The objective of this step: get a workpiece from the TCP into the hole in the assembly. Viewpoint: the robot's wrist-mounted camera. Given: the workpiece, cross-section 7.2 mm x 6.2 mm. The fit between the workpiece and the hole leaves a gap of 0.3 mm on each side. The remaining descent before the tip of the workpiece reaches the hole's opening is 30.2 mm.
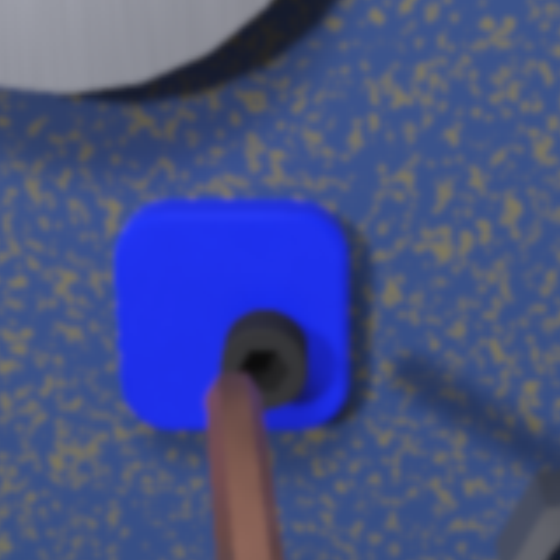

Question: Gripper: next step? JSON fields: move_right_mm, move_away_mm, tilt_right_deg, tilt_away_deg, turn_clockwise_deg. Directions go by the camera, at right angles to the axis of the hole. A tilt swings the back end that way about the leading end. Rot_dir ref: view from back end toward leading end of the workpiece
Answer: {"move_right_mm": 3.8, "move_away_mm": 8.7, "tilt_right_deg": -6, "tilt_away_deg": -2, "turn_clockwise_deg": 0}

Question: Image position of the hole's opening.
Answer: (263, 371)

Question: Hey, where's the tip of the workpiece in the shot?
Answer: (232, 393)

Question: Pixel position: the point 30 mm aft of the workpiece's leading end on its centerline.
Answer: (245, 511)

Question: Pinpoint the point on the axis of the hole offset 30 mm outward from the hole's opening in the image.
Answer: (253, 456)

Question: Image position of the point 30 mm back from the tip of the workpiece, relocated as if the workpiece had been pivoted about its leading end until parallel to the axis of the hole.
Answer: (216, 498)

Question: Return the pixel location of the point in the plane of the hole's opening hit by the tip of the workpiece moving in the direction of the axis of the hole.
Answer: (244, 313)
